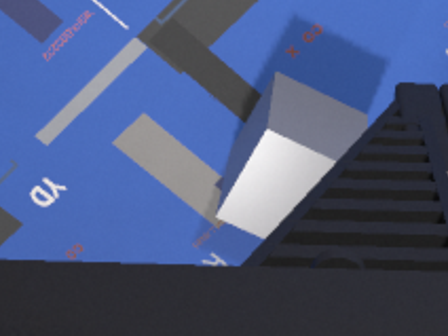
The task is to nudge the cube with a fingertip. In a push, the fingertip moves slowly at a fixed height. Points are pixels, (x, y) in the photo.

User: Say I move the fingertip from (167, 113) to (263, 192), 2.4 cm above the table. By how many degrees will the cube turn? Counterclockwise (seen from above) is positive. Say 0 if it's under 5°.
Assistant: 40
